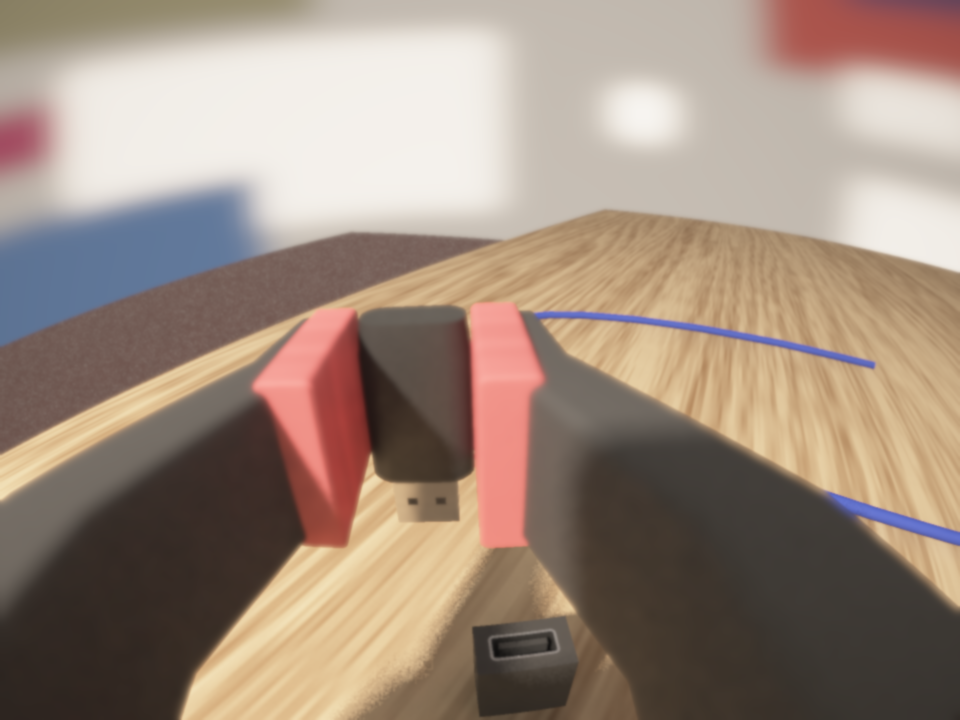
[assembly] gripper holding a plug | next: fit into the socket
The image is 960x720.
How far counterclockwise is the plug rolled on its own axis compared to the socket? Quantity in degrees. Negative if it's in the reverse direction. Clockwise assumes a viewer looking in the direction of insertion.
-3
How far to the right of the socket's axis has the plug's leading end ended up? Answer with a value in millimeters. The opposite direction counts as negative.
-18
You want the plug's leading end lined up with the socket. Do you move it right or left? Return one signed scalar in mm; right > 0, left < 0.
18
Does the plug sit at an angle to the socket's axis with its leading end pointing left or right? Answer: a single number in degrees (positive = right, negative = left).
0
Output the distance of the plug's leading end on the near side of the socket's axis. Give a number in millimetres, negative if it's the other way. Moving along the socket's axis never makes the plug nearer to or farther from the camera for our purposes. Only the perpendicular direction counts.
-19
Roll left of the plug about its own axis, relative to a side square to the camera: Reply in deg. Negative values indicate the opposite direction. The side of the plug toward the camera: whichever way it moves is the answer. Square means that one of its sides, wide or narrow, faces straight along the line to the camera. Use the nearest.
6
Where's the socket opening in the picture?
x=523, y=644
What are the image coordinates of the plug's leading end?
x=429, y=515
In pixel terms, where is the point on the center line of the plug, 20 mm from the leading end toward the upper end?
x=421, y=430
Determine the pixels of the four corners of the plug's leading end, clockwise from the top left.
x=400, y=508, x=460, y=507, x=460, y=522, x=398, y=523
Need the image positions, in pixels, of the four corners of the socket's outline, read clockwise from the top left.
x=490, y=638, x=552, y=630, x=558, y=650, x=493, y=659
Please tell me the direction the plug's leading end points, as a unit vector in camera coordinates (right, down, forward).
[0.02, 0.92, 0.40]
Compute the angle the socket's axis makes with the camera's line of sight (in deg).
32
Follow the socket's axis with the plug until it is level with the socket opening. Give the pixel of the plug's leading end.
x=436, y=577
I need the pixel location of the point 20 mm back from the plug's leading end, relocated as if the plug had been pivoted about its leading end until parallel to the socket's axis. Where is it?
x=421, y=430
